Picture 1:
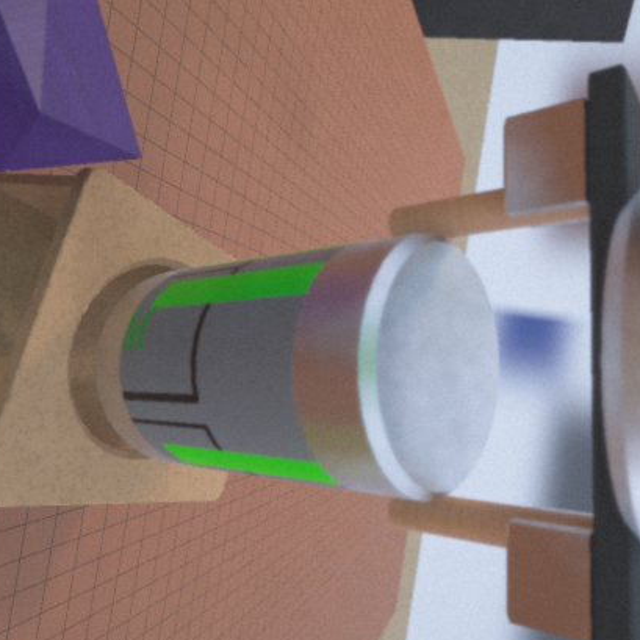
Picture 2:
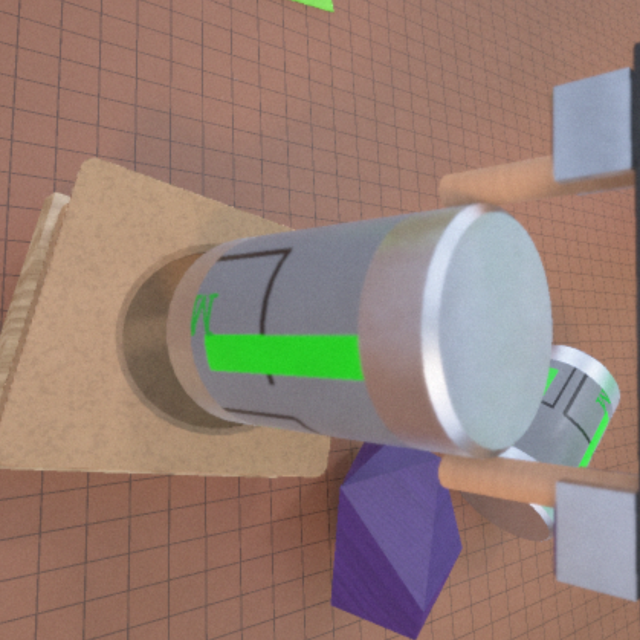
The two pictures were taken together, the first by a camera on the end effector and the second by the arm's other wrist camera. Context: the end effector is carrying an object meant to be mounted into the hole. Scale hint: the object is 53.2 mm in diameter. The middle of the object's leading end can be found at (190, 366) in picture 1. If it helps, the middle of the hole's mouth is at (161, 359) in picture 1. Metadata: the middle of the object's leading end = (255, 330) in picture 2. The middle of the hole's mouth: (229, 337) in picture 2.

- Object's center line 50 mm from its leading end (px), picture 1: (325, 366)
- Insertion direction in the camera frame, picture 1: [-0.95, -0.12, 0.30]
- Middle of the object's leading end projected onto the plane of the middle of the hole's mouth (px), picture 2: (239, 335)
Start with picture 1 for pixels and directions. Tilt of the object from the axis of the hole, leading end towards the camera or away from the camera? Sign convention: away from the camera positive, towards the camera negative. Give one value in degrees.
15
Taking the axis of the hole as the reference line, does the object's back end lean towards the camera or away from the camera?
Towards
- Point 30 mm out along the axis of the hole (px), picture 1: (248, 373)
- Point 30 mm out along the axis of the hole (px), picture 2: (270, 322)
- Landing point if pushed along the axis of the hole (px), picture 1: (154, 360)
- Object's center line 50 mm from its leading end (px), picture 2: (386, 329)
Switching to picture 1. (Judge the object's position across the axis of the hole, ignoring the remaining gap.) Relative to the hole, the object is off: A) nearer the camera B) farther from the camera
A
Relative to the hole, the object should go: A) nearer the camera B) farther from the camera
B
